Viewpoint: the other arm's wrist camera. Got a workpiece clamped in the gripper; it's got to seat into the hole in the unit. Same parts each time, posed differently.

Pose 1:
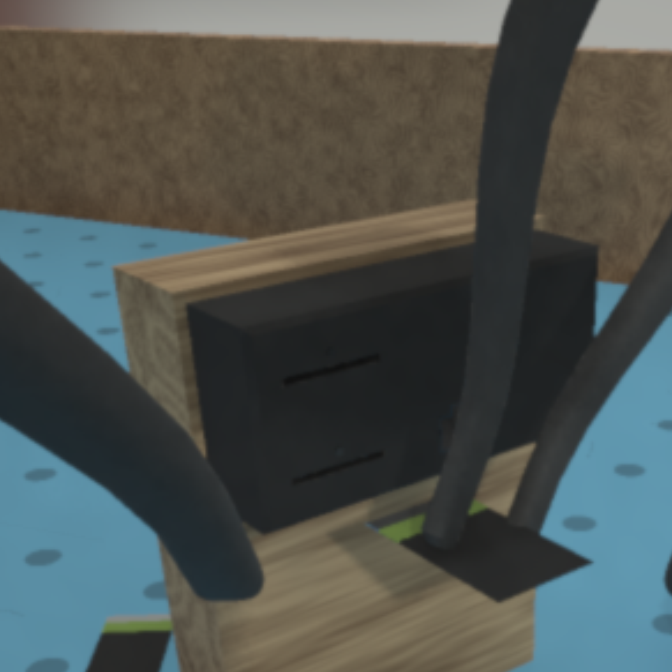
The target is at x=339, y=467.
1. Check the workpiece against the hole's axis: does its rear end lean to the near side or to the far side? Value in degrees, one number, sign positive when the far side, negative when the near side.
-0.2
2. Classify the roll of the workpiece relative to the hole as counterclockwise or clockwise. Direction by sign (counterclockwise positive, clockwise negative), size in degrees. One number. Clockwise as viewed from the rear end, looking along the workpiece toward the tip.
0.0
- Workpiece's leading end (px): x=412, y=507

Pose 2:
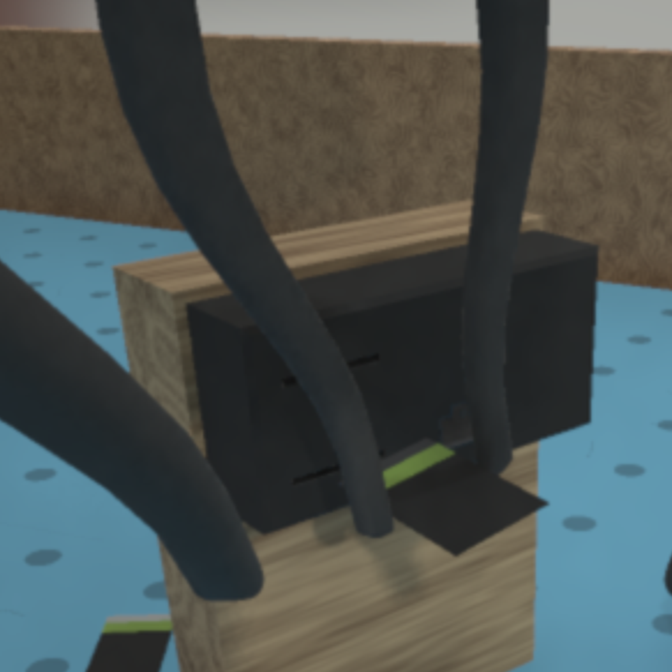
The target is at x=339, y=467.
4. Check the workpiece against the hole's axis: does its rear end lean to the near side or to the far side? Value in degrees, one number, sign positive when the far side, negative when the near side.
-1.2
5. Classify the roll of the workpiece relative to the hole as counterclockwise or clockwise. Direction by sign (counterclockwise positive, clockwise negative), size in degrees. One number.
10.0
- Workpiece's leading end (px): x=383, y=460

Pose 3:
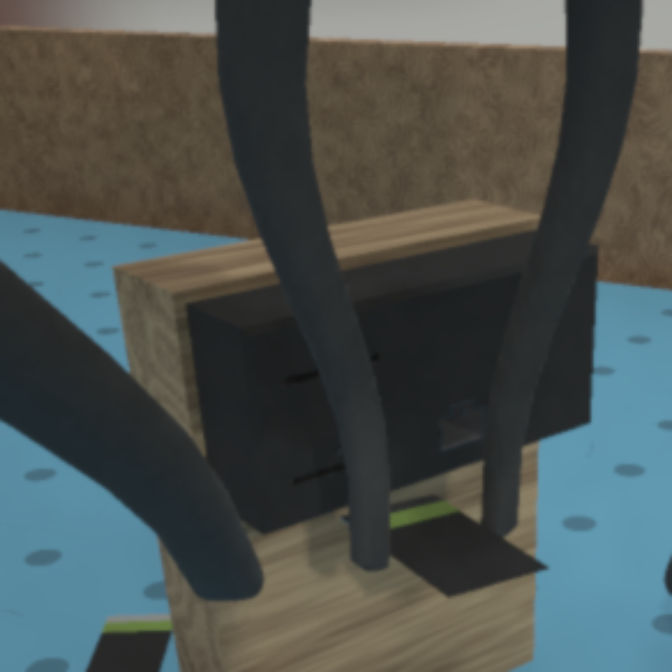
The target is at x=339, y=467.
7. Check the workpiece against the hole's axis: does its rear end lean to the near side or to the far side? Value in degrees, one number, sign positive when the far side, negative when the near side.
-4.0
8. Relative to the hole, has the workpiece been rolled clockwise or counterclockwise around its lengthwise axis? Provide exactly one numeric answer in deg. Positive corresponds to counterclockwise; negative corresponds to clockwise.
-3.1
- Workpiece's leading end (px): x=387, y=505

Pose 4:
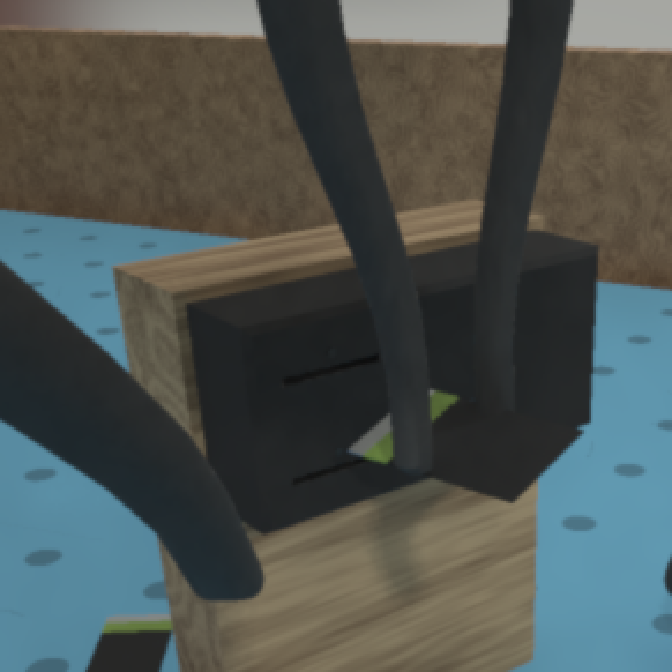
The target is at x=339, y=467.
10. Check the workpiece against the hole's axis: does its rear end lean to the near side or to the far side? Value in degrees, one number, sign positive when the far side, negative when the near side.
9.0
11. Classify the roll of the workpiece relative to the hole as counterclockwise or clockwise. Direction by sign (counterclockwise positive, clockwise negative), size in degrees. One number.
16.5
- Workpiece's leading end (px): x=385, y=418

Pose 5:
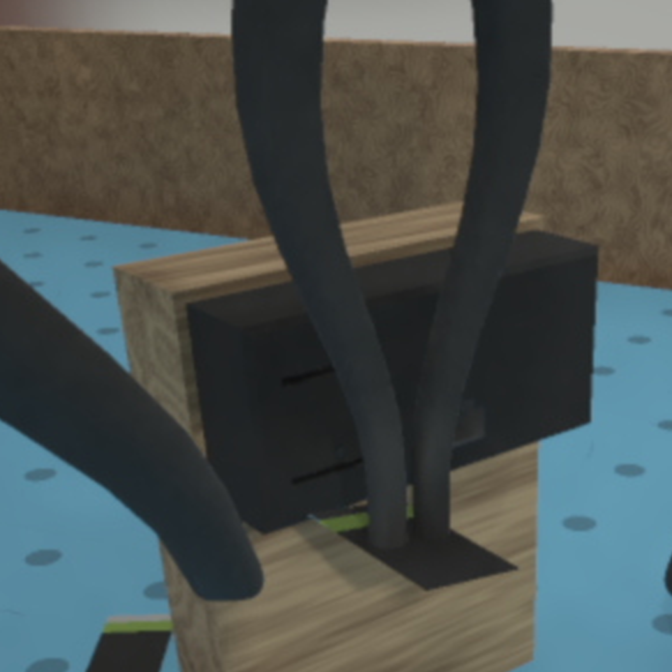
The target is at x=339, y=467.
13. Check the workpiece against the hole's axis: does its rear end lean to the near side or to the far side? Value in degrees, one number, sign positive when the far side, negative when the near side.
-0.3
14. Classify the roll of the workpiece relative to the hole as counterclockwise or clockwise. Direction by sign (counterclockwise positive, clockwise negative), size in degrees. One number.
-8.5
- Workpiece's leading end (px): x=355, y=506

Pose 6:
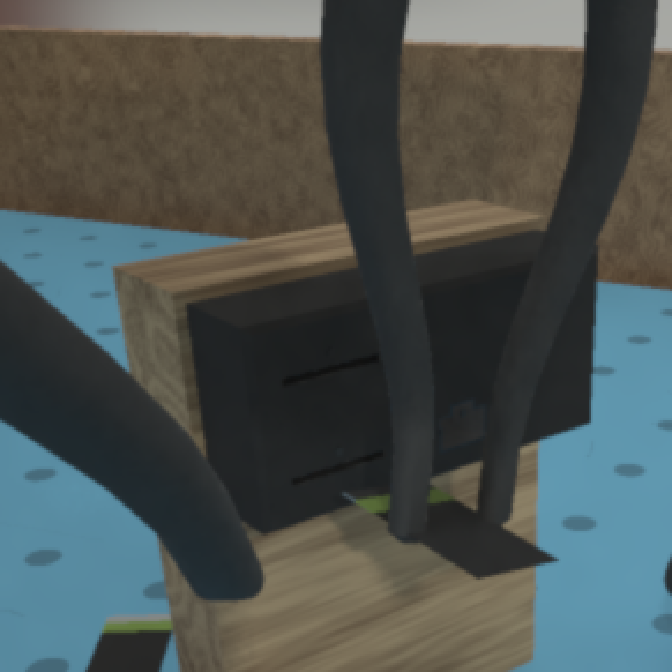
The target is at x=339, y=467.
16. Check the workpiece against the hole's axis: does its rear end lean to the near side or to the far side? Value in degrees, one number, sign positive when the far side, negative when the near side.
6.4
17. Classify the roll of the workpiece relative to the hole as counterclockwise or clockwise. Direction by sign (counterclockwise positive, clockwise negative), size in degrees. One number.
-12.1
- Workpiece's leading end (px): x=384, y=487

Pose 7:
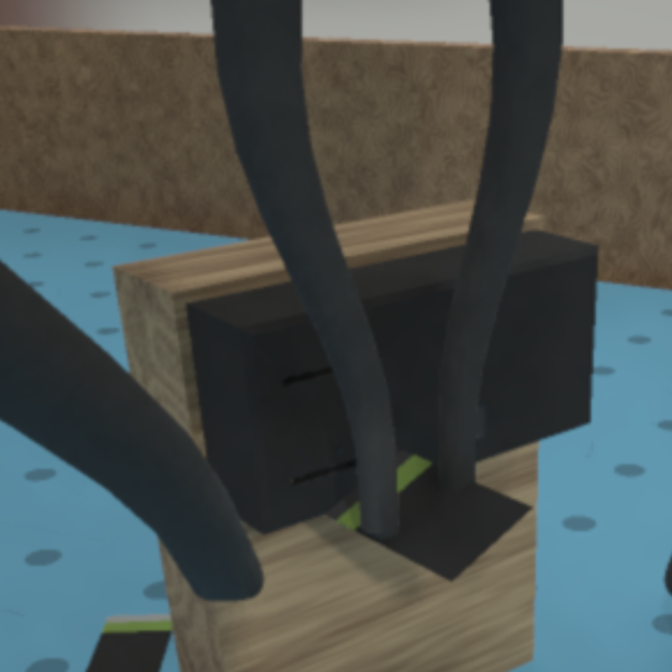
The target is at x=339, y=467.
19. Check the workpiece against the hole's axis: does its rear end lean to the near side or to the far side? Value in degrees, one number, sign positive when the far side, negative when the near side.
1.5
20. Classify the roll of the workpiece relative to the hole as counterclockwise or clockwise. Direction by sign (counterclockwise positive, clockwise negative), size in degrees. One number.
21.1
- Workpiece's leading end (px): x=364, y=482

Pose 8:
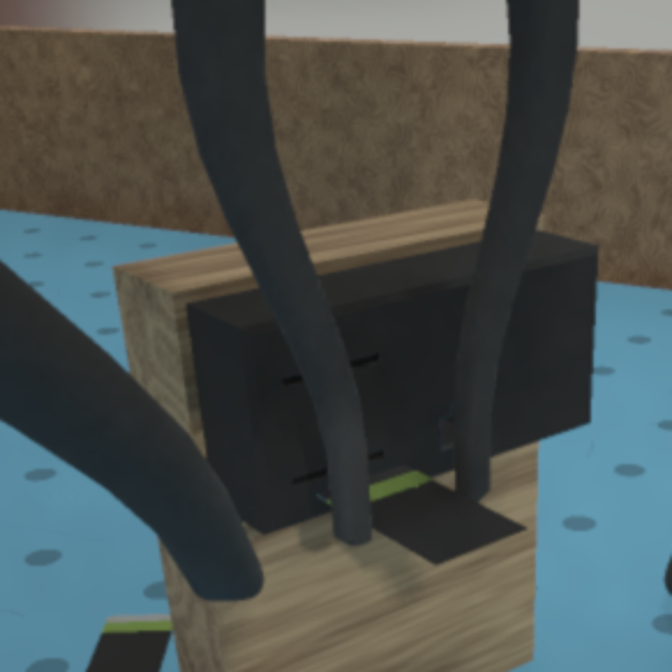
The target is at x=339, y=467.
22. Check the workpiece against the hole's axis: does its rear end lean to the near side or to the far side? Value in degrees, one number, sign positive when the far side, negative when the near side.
0.0
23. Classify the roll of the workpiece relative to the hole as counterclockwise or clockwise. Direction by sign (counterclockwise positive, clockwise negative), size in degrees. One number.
0.0
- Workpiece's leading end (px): x=361, y=479
